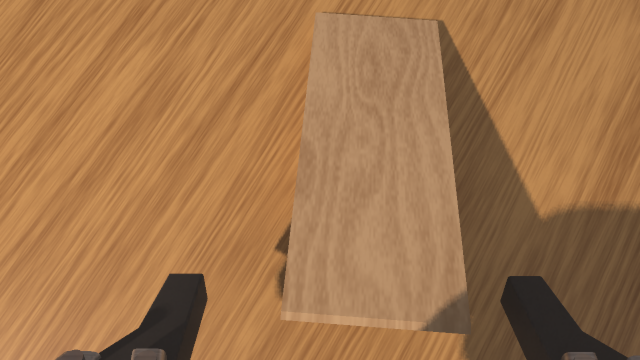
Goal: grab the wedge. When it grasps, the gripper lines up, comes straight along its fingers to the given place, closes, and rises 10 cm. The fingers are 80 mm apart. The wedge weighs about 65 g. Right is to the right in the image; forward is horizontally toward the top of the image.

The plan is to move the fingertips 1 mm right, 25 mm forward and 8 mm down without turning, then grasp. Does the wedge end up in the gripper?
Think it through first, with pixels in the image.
Open fingertips: [220, 202] and [487, 204]
Their height above the table: 21 mm
Way in: clear.
The fingers overlap it by 29 mm from their tips.
Width at the pads: 48 mm
Once gripped, the pads press on it about 5° from head-on.
Weight: about 65 g
Center of mass: [370, 191]
The pads can hold that.
Answer: Yes.
